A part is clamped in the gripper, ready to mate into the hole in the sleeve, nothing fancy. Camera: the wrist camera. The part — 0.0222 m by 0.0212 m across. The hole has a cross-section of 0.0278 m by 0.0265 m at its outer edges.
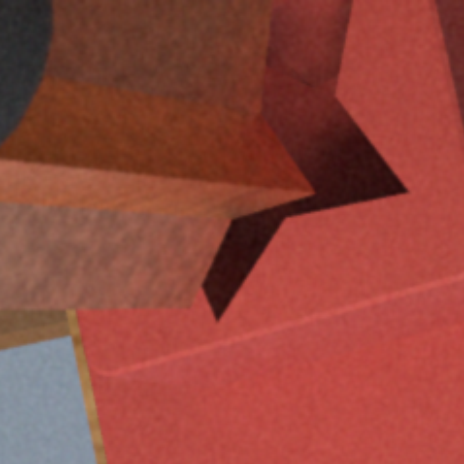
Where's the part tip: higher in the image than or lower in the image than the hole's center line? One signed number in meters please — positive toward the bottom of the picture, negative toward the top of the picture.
0.0020
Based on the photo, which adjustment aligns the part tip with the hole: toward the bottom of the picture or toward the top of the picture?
Up
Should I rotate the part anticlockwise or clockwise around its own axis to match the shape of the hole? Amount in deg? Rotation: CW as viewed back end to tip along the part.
0 degrees
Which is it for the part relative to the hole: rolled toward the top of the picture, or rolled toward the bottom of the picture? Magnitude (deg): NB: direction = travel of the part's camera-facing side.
0 degrees
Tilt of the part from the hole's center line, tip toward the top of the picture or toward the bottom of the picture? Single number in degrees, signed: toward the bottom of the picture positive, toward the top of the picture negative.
-5
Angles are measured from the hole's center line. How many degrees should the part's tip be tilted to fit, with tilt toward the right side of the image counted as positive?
-19°
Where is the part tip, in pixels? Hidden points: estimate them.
(200, 148)
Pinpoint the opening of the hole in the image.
(234, 130)
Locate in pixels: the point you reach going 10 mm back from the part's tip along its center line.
(102, 135)
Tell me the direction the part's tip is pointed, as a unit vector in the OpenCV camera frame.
[0.68, -0.11, 0.72]
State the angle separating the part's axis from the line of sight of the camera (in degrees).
42
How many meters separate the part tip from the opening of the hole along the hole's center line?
0.0037 m
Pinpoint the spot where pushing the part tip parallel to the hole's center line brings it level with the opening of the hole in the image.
(218, 159)
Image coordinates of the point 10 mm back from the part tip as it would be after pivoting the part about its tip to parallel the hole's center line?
(143, 114)
